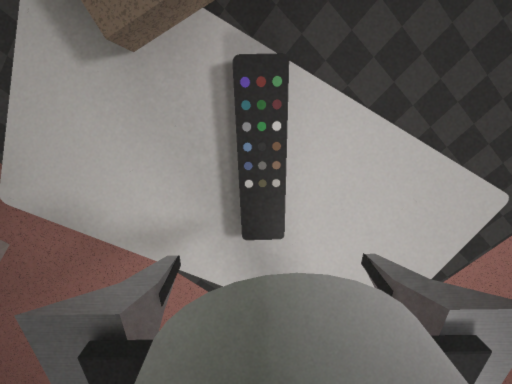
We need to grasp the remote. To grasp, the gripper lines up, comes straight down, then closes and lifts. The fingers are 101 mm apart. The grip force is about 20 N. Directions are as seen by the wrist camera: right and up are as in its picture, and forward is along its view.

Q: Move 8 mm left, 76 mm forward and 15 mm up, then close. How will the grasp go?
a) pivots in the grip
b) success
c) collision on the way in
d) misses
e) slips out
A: d

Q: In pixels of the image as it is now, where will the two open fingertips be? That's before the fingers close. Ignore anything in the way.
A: [201, 217] and [312, 216]

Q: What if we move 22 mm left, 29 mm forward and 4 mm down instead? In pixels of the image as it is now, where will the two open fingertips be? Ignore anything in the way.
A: [163, 252] and [309, 250]

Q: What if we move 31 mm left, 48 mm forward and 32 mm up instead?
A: [161, 199] and [291, 199]

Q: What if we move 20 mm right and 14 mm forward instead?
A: [221, 253] and [383, 251]

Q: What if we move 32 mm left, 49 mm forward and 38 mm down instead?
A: [161, 289] and [291, 287]

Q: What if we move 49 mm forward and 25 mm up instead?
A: [202, 208] and [331, 207]

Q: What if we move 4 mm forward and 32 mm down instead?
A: [183, 314] and [358, 312]

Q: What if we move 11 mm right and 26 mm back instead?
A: [184, 279] and [415, 276]

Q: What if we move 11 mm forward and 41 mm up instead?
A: [186, 186] and [352, 185]
